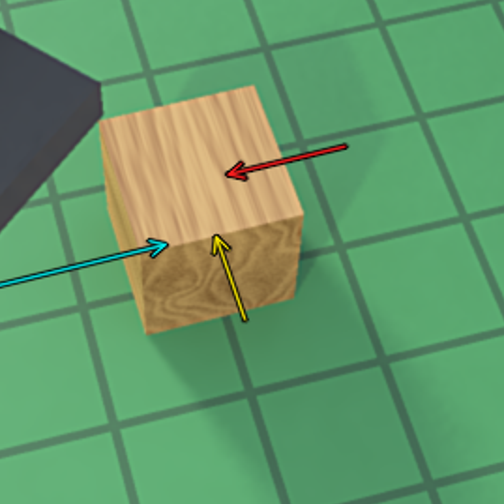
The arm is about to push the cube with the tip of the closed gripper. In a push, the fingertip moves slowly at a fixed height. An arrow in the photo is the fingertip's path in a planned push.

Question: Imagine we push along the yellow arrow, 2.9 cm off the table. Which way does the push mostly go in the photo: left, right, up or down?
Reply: up

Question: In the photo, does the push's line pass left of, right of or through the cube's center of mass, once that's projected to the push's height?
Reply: Through it

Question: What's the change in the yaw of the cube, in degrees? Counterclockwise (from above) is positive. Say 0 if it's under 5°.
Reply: 0
